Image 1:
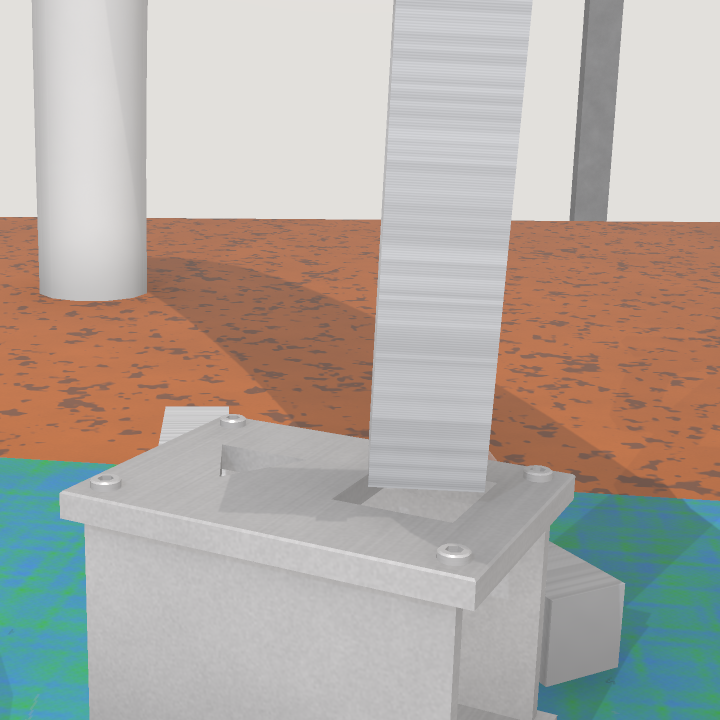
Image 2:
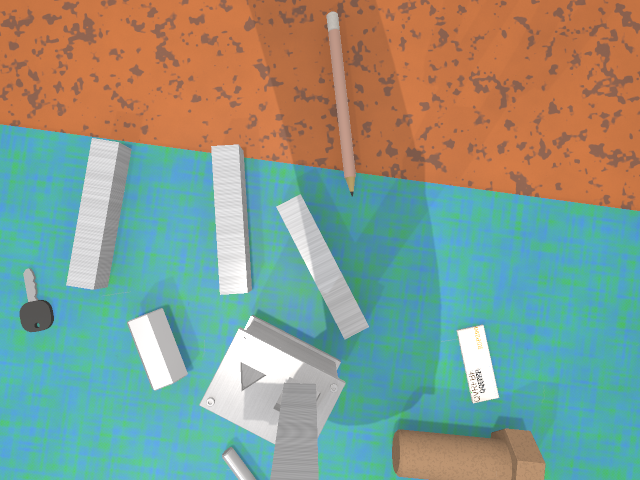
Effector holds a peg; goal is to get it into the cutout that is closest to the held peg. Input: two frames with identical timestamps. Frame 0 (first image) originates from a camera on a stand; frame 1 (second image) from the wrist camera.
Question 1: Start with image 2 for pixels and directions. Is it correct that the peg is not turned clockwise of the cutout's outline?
Yes
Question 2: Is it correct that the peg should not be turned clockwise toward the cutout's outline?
No
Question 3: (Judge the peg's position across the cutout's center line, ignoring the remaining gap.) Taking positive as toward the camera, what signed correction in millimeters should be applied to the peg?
-3.0 mm
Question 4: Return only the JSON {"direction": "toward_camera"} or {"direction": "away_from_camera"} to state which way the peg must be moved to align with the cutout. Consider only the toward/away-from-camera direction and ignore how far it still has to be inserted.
{"direction": "away_from_camera"}
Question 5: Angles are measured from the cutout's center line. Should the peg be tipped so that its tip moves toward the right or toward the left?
Its tip should move toward the right.
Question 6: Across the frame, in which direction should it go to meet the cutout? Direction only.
left
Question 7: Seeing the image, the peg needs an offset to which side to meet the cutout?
The left
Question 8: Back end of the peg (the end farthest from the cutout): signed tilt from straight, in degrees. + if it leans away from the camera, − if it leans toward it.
8°
